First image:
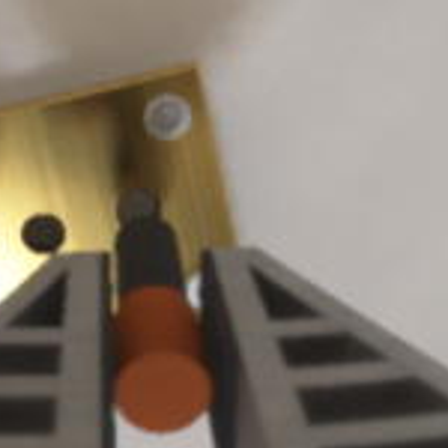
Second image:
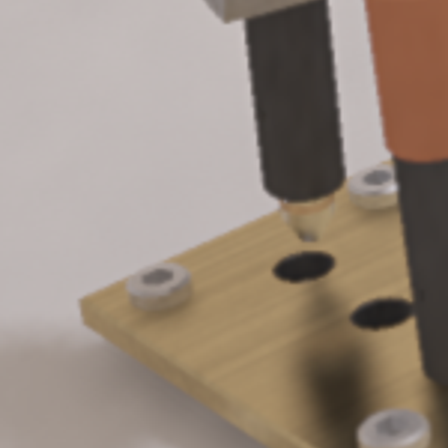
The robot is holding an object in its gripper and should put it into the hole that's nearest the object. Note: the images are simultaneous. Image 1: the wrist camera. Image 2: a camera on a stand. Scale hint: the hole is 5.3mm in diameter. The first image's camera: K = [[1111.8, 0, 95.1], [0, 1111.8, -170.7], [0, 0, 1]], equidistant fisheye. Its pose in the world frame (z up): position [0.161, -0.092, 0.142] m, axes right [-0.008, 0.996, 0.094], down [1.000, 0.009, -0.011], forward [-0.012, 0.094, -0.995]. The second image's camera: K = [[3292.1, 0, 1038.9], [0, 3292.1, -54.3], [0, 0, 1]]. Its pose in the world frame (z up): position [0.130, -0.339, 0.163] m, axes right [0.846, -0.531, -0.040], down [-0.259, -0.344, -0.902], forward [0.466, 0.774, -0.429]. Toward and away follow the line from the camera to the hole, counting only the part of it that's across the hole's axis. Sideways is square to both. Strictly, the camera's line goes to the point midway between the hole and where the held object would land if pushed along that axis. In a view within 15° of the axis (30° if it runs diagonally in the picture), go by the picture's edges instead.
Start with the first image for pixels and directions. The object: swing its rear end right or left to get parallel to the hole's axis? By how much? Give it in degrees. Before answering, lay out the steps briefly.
Tip at (143, 226)
30 mm back along its center line: (155, 327)
If it were straight, that would be at (184, 323)
The difference has a component of 28.0 px left
At about 9.95 px/mm, that's 28.0 / 9.95 = 2.8 mm
Its rear end leans asin(2.8 / 30) = 5° that way, so its tip points right
Answer: Right, 5°
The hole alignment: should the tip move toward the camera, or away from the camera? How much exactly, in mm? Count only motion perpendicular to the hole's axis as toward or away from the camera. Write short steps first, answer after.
The first image: tip at (143, 226), hole at (138, 211)
The second image: tip at (310, 235), hole at (304, 266)
Let g be the gap along the axis, d the offset away from the first image's camera, and s the offset to the right in the first image
s ≈ -0.2 mm
In the first image it looks 2.1 mm out along the axis: 0.35 g + 0.94 d = 2.1
In the second image it looks 2.7 mm out along the axis: 0.87 g + 0.3 d + 0.39 s = 2.7
Solving: g = 2.8 mm, d = 1.2 mm
Answer: Toward, 1.2 mm
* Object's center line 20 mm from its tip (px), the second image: (290, 54)
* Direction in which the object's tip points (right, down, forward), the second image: [-0.02, 0.87, 0.50]
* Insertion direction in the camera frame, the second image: [0.04, 0.90, 0.43]
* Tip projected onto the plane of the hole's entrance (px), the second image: (314, 261)
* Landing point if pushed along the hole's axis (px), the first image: (140, 219)
